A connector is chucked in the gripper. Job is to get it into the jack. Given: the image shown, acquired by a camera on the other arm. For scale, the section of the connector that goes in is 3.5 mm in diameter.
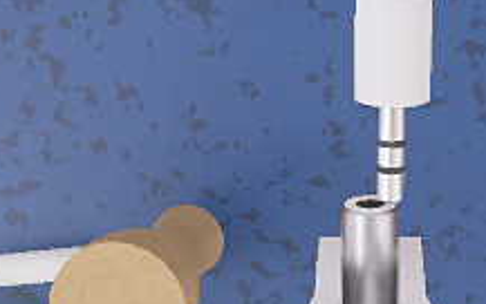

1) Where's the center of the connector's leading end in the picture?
(390, 201)
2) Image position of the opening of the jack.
(370, 204)
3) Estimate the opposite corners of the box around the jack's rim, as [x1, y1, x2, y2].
[355, 199, 384, 208]
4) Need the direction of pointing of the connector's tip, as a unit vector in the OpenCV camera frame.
[-0.01, 0.94, 0.33]
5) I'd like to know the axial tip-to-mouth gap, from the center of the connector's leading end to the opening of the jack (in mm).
0.2
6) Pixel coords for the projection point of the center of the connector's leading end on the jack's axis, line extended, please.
(370, 202)
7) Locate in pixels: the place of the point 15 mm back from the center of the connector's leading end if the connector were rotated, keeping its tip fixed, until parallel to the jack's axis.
(390, 90)
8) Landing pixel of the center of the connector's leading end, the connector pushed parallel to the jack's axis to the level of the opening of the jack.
(390, 202)
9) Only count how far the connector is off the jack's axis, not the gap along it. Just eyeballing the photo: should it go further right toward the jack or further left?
It should go further left.
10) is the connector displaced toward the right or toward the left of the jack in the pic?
toward the right
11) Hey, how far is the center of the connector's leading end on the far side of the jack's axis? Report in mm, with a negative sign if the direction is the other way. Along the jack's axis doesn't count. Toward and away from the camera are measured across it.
0.7
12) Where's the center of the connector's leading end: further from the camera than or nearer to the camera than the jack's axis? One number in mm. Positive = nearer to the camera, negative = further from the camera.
-0.7
